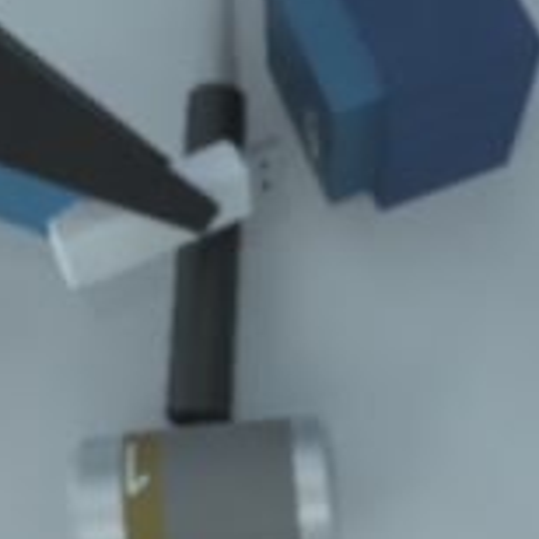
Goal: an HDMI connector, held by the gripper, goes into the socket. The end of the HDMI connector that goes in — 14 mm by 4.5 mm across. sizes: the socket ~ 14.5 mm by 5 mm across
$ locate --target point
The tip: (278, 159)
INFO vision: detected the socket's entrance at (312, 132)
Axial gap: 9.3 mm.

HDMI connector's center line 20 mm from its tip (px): (189, 198)
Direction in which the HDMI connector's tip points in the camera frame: [0.87, -0.38, 0.32]
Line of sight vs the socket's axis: 79.7 deg
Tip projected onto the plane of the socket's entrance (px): (320, 144)
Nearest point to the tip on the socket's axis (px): (270, 147)

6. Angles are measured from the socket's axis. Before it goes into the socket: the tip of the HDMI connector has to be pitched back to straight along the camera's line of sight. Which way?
Toward the lens

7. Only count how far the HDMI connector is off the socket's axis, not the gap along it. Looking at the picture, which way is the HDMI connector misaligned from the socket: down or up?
Down

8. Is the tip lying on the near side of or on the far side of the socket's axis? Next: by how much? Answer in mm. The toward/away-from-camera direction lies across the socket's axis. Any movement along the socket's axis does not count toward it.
Can't tell exactly from this view: probably between 8 mm to the near side and 9 mm to the far side. A closer look or another angle would help.

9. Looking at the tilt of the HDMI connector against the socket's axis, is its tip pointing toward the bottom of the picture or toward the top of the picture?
Up
